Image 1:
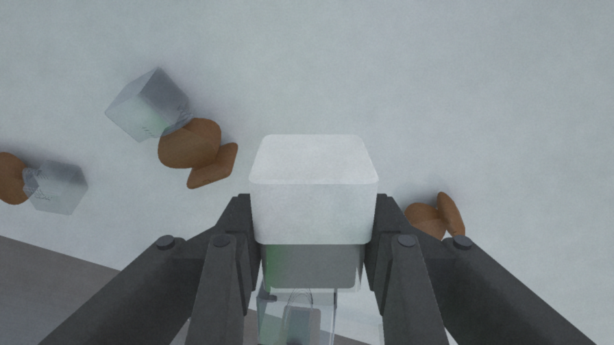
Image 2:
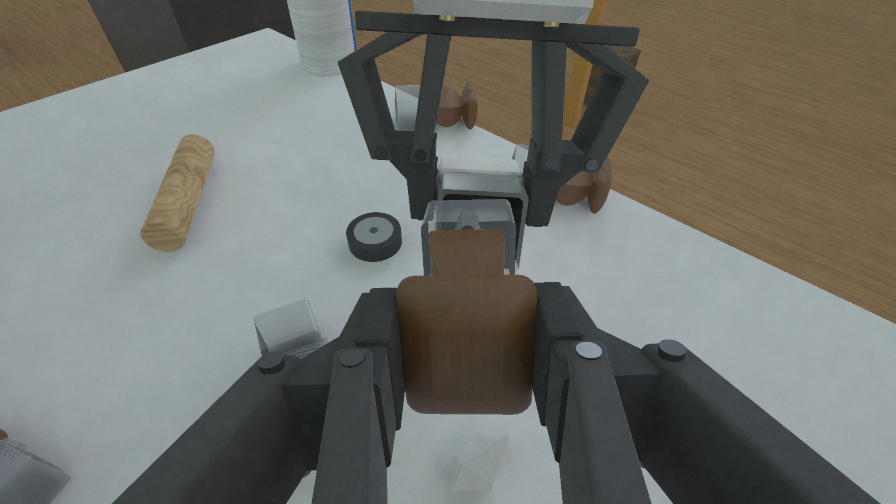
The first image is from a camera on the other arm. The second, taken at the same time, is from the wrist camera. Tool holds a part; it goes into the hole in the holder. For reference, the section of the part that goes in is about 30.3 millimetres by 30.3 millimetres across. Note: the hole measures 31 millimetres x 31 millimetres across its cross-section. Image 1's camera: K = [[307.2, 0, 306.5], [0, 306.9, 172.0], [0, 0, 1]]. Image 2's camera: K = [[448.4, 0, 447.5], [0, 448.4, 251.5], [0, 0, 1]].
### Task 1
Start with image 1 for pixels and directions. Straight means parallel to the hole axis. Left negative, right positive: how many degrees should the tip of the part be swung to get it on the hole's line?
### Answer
-2.0°

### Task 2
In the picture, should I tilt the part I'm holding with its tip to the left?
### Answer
Yes

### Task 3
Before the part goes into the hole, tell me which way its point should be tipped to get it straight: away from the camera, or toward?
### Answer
Toward

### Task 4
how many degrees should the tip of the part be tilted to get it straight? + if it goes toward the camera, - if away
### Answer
+2.0°

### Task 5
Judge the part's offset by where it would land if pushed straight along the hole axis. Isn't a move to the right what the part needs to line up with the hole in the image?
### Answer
Yes

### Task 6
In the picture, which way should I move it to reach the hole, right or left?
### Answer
right

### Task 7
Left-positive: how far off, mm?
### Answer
4.6 mm

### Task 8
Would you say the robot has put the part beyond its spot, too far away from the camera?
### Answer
No

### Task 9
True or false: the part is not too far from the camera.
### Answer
True

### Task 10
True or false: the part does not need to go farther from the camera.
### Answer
False
